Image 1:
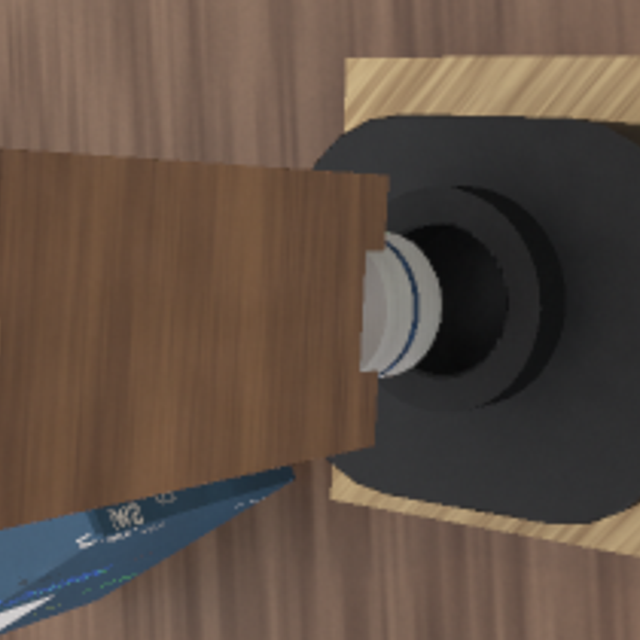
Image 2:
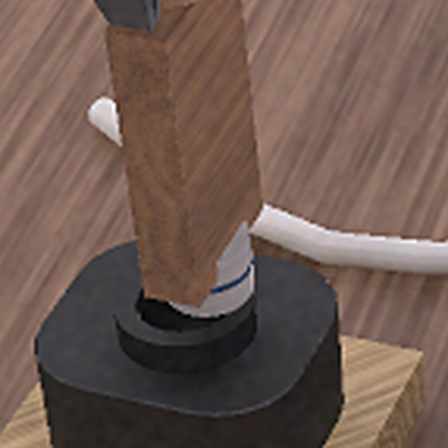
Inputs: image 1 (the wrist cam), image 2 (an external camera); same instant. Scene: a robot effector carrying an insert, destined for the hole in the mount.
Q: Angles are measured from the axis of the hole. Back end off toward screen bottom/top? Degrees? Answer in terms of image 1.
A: Toward screen top, 2°
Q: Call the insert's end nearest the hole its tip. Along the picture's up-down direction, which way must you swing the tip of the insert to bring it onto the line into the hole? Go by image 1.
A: Upward
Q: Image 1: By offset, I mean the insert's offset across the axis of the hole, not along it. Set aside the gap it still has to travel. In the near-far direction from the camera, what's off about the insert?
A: It's too far from the camera.
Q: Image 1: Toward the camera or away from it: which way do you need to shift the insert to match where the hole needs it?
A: Toward
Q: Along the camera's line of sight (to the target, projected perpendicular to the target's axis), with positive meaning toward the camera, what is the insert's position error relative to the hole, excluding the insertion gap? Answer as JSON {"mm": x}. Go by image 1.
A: {"mm": -4.2}
